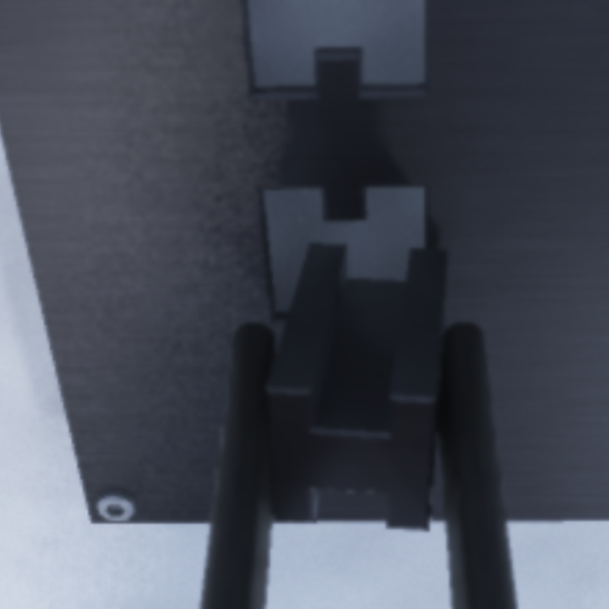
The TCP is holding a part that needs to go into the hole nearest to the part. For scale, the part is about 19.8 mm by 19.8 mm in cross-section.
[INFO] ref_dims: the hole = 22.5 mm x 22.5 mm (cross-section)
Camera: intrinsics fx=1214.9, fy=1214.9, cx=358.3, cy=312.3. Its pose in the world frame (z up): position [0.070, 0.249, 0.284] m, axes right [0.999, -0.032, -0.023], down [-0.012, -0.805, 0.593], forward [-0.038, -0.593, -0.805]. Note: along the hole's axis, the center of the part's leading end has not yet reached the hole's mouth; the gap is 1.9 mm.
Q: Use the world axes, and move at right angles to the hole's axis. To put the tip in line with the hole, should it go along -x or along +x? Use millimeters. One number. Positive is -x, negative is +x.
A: +4

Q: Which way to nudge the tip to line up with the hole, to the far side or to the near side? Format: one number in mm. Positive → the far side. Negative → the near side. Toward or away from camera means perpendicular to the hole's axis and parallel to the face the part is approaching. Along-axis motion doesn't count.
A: -7

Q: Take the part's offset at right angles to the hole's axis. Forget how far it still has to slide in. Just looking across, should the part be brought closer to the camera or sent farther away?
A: closer

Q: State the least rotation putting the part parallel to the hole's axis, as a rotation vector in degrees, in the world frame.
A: [6, 4, 0]

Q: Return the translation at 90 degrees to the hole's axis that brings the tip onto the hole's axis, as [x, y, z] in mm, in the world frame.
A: [-4.4, 7.1, 0.0]

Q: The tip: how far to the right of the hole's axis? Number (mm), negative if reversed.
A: +5

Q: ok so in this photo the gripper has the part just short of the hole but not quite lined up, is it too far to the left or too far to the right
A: too far to the right

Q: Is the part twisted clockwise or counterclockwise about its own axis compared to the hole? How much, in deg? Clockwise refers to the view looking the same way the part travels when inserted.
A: 2° clockwise

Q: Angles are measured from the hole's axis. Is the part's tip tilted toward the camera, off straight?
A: No.

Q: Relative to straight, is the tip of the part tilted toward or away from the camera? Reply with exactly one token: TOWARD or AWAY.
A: AWAY

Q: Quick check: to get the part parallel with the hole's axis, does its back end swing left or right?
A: right

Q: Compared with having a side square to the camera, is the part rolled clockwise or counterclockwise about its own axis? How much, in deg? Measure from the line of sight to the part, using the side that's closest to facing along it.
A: 8° counterclockwise
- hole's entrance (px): [346, 258]
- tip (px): [377, 305]
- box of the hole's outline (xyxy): [263, 189, 424, 321]
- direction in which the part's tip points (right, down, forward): [0.10, -0.50, 0.86]
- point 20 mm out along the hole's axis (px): [341, 343]
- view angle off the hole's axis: 34°
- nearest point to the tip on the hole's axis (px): [346, 265]
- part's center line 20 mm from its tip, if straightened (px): [376, 393]
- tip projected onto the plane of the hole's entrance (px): [377, 297]
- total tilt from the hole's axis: 8°
